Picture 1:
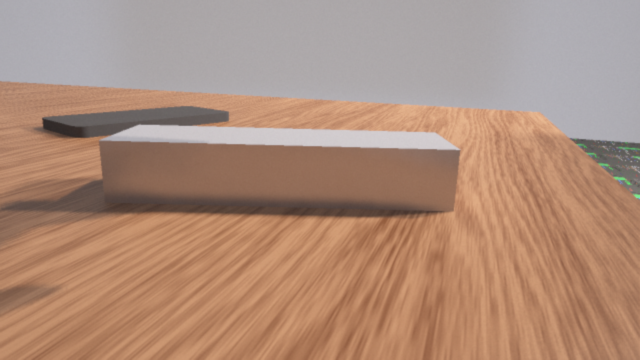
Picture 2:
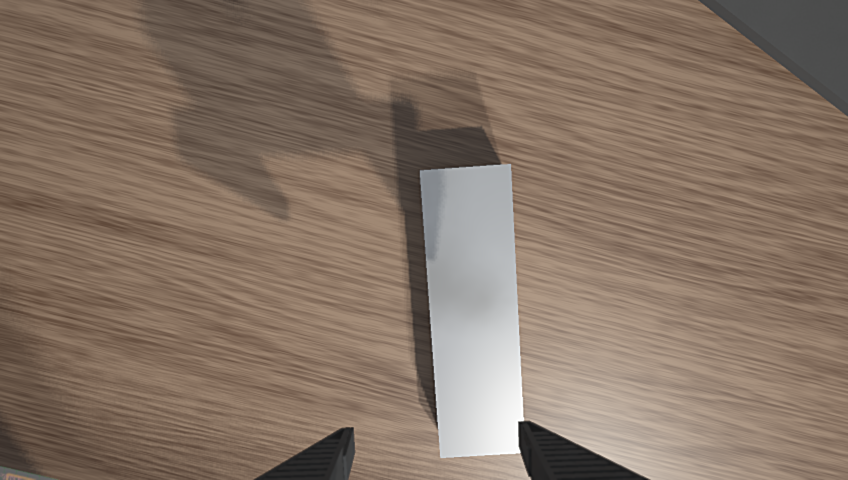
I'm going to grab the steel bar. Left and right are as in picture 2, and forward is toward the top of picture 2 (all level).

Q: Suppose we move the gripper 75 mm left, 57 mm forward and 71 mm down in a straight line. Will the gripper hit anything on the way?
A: No.
